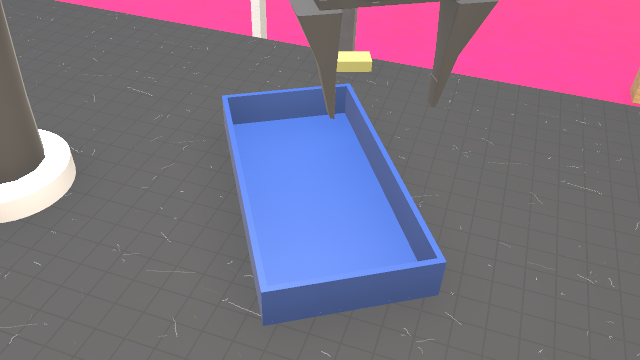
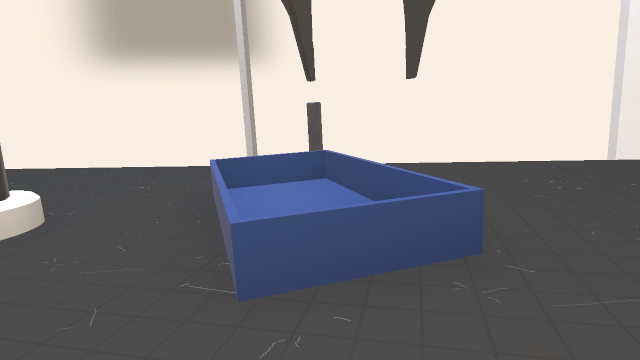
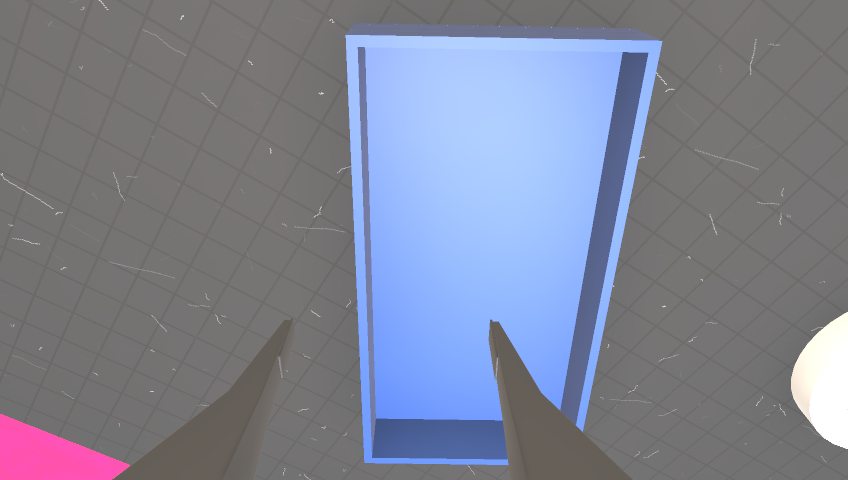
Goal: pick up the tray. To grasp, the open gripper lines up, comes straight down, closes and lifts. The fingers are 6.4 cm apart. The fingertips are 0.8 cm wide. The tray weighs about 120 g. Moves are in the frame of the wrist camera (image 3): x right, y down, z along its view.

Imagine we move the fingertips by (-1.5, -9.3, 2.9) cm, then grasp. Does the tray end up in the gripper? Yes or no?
Yes
